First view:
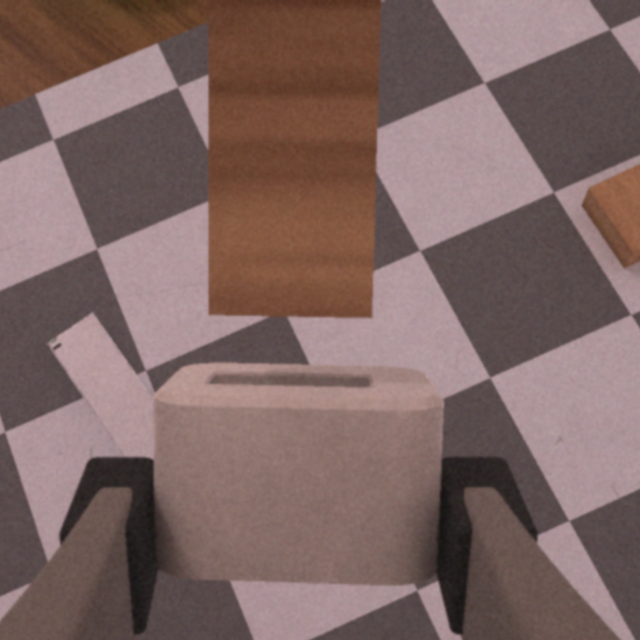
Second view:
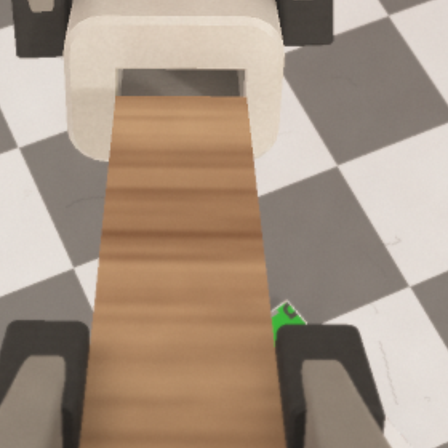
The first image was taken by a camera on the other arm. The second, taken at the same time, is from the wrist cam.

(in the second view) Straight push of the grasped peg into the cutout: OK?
Yes. It's lined up and straight, so push it straight in.
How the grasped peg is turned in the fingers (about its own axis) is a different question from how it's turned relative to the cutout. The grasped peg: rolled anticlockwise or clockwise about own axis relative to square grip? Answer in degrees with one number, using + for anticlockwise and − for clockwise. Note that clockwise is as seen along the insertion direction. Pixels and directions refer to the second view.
0.0
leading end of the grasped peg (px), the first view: [291, 313]
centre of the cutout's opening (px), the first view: [290, 379]
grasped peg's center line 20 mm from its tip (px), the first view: [293, 168]
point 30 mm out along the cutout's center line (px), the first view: [293, 163]
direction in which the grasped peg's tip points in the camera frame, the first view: [-0.01, 0.99, 0.16]
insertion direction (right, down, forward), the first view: [-0.01, 0.99, 0.16]
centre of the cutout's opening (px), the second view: [180, 95]
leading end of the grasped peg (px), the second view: [180, 121]
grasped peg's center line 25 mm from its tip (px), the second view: [180, 200]
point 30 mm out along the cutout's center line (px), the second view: [180, 185]
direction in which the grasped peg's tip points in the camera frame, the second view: [0.03, -0.55, 0.83]
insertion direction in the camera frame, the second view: [0.03, -0.55, 0.83]
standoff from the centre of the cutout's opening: 9 mm
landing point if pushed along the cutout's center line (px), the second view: [180, 95]
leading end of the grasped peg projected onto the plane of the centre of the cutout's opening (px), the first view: [290, 379]
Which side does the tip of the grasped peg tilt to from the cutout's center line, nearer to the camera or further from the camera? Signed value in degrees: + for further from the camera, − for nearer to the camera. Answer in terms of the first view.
0.0
